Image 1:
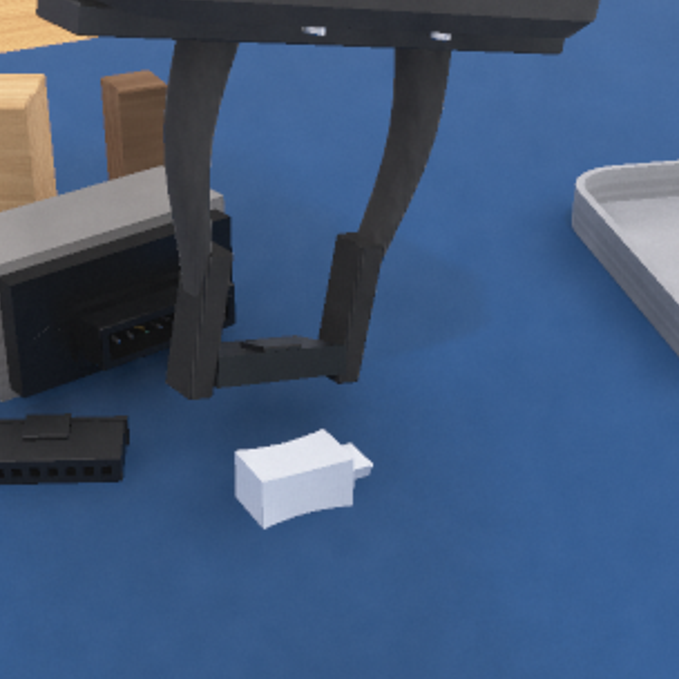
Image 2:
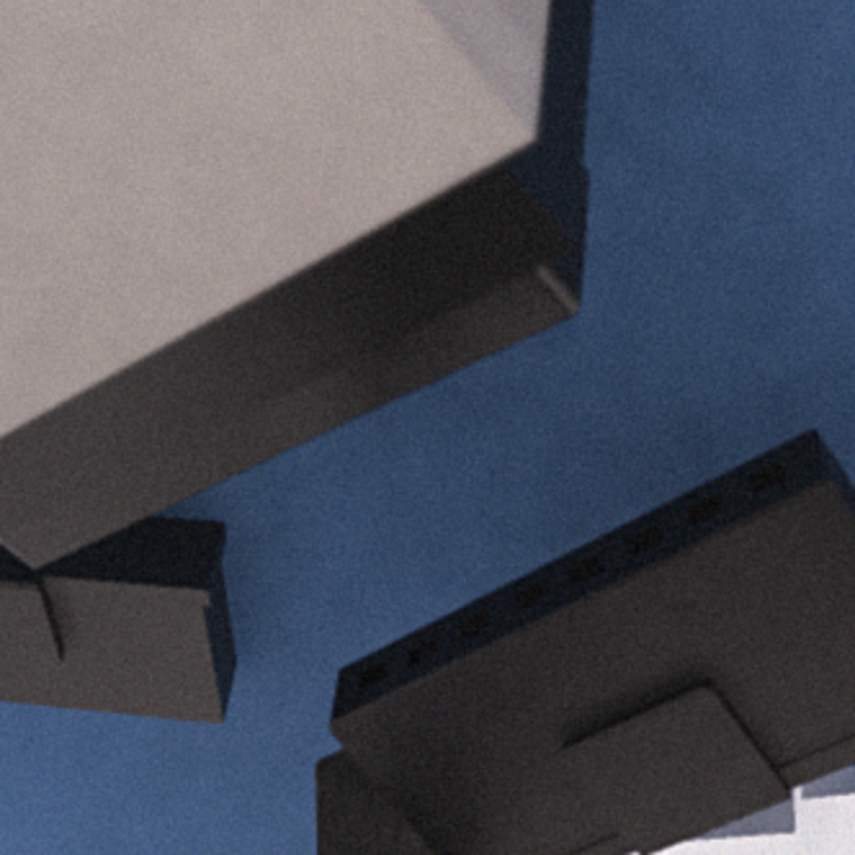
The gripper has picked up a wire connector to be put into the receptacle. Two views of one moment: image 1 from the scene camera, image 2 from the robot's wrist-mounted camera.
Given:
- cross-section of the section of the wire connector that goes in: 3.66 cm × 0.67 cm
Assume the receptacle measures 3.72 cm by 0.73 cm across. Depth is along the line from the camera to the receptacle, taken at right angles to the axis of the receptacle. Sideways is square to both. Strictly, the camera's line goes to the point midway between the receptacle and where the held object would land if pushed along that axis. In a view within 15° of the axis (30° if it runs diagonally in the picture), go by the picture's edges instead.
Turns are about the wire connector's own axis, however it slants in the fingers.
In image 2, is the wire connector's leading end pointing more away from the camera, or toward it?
toward
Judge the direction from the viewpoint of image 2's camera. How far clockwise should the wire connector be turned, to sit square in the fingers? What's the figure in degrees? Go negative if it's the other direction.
-0.3
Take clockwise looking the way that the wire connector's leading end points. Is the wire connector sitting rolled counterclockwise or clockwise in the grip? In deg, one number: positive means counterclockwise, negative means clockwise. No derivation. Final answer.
+0.3
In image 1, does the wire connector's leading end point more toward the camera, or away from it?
away
